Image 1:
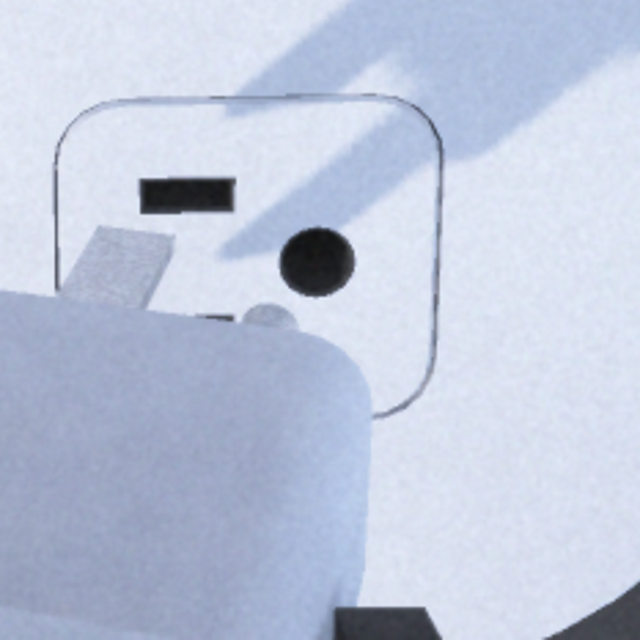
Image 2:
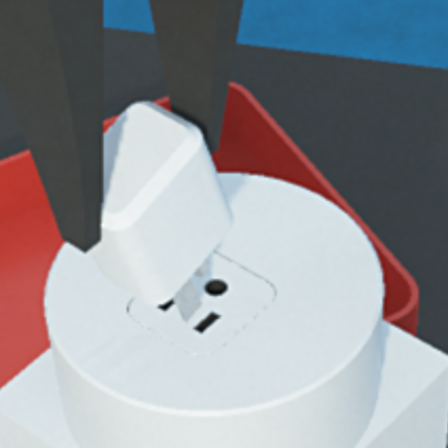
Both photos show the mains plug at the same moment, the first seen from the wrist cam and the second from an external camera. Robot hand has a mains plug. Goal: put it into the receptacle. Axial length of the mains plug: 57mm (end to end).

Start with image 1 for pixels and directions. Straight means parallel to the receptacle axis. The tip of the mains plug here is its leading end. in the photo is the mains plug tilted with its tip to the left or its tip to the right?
right
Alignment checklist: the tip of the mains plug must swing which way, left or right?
left
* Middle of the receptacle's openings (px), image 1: (247, 263)
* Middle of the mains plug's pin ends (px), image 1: (198, 317)
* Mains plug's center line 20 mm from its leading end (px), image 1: (140, 448)
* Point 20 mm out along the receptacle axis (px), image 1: (276, 382)
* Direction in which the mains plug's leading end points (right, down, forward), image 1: [0.28, -0.26, 0.92]
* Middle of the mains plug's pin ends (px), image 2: (187, 286)
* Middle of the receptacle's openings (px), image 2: (201, 300)
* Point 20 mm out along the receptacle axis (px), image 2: (197, 245)
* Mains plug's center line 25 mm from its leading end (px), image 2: (162, 234)
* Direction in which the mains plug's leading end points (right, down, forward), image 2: [0.28, 0.43, 0.86]
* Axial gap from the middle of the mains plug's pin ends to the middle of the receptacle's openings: 9 mm
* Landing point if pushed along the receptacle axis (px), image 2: (189, 311)
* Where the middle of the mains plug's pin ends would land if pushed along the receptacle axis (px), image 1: (189, 265)
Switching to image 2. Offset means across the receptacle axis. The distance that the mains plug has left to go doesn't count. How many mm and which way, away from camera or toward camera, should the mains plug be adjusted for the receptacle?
4 mm away from the camera.
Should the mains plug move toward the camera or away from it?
away
